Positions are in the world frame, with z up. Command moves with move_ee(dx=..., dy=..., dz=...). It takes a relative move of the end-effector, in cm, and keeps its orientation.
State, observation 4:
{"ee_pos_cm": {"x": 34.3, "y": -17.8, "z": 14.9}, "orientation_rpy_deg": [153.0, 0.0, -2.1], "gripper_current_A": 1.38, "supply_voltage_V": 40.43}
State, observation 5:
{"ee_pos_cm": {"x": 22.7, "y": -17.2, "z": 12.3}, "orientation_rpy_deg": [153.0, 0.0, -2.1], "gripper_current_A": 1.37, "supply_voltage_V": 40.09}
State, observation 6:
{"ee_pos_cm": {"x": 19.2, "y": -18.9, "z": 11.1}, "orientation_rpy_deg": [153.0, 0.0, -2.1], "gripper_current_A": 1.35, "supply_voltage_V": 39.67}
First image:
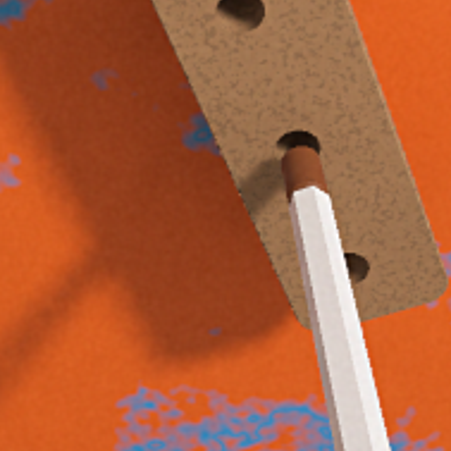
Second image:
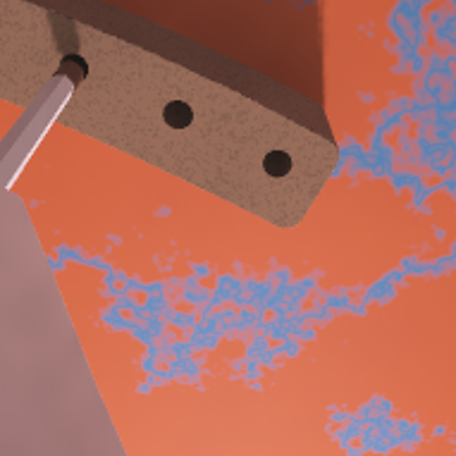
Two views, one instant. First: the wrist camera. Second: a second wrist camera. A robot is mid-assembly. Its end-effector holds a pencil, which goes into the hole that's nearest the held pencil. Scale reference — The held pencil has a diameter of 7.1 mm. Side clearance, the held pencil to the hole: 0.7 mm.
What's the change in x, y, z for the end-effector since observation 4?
{"x": -15.1, "y": -1.1, "z": -3.8}

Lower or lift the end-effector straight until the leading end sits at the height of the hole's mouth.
move_ee(dx=0.0, dy=0.0, dz=-0.3)

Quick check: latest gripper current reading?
1.35 A
